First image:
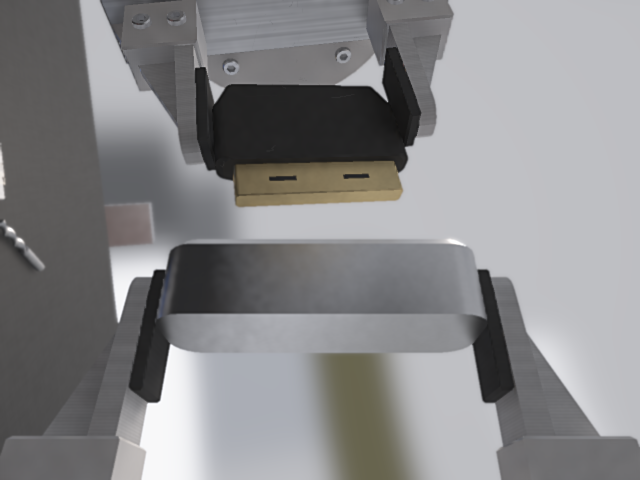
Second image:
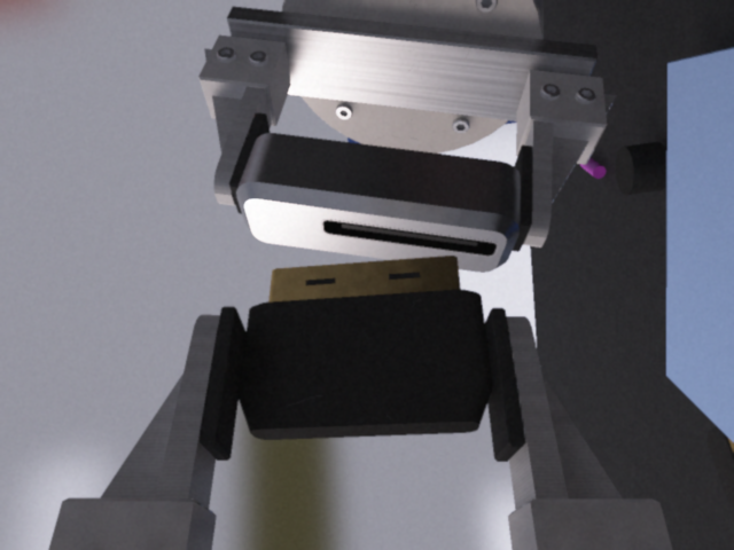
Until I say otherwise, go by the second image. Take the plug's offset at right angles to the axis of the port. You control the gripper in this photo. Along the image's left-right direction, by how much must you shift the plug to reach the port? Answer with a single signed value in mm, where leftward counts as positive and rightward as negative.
-7.5 mm
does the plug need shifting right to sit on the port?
yes
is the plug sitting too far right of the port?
no
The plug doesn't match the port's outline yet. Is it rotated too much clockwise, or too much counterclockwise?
It's rotated too much counterclockwise.
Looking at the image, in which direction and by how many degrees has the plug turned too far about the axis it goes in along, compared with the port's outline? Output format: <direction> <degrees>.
counterclockwise 8
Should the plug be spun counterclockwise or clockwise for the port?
Clockwise
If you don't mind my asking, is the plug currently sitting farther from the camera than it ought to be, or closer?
closer
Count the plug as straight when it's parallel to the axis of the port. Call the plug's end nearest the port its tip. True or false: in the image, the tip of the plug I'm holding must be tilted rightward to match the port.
True
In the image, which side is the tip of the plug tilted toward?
Left
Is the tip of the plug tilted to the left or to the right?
The tip is tilted to the left.
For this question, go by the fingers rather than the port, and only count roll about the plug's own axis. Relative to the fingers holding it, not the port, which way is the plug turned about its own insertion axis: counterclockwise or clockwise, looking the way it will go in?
Counterclockwise
